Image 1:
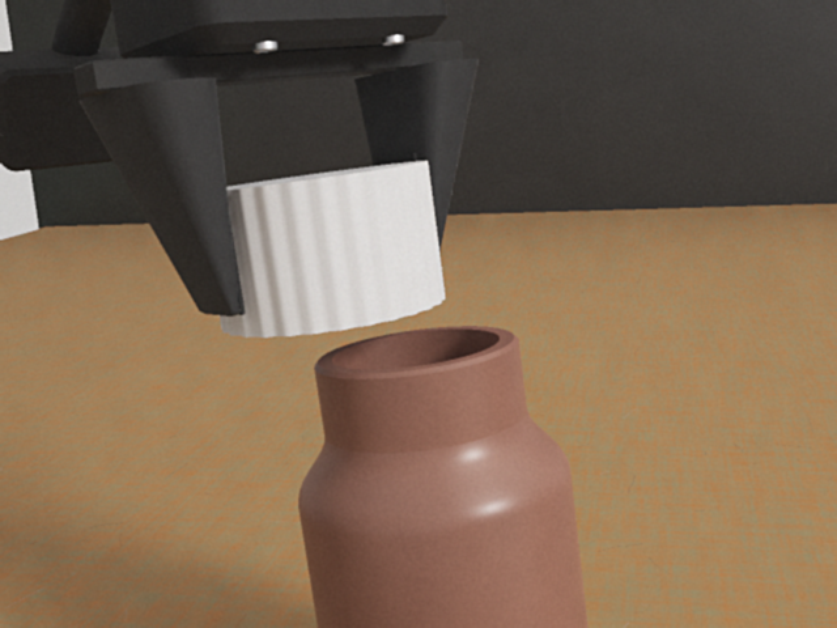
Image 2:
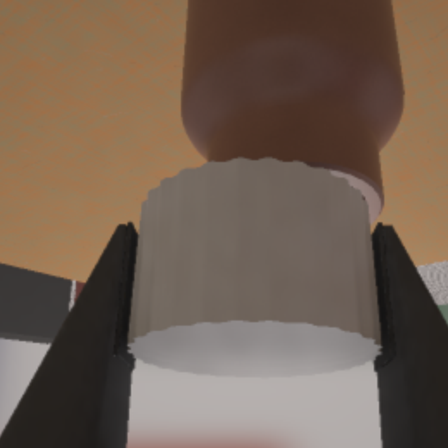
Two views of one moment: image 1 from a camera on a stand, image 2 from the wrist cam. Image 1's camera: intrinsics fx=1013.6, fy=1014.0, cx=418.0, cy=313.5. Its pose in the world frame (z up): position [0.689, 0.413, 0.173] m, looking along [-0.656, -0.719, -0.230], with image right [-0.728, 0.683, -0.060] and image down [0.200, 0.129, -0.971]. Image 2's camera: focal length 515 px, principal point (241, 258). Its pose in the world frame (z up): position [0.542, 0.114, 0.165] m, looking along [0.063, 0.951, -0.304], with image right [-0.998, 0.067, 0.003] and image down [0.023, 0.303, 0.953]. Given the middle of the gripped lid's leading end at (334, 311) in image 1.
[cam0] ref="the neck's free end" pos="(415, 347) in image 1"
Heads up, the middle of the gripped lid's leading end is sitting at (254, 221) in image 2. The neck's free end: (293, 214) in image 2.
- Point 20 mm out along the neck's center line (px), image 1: (404, 263)
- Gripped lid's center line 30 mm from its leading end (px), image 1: (315, 184)
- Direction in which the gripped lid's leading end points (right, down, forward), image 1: [0.13, 0.98, 0.17]
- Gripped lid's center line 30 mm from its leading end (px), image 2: (253, 346)
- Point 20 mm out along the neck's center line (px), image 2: (295, 283)
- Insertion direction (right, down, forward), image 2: [0.01, -0.92, 0.39]
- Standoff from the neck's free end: 10.2 mm
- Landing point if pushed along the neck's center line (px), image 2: (254, 184)
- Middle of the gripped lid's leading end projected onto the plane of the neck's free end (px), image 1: (340, 353)
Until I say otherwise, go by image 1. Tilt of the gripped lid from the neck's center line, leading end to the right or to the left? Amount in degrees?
0°
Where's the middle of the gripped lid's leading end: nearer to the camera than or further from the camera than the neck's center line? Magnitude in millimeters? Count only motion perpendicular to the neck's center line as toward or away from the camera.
Further, 6.2 mm
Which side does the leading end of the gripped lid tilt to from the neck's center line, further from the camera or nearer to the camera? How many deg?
0°
